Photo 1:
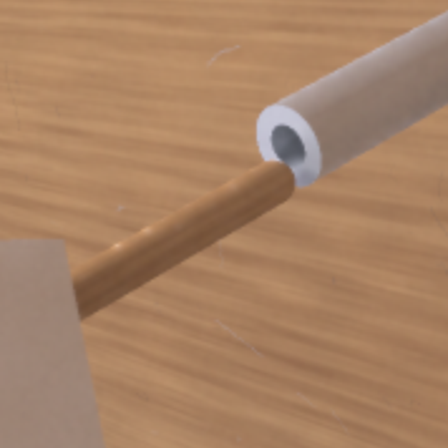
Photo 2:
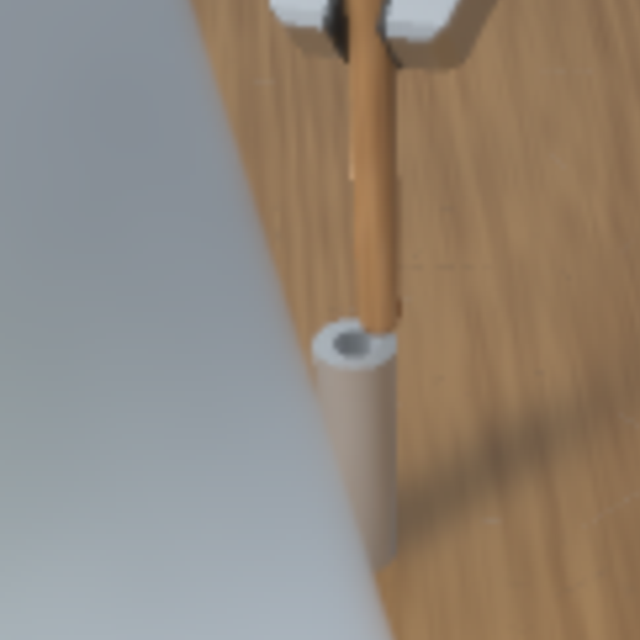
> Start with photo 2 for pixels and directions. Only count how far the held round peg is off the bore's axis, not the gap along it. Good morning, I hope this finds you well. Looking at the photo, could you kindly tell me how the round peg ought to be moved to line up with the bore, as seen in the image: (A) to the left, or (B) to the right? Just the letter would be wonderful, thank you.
A
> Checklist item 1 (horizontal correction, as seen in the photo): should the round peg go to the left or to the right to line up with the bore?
Left
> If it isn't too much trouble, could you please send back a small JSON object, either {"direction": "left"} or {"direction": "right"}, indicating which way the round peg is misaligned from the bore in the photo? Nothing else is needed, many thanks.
{"direction": "right"}
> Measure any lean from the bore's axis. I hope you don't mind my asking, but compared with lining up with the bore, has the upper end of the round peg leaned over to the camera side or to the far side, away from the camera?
Far side
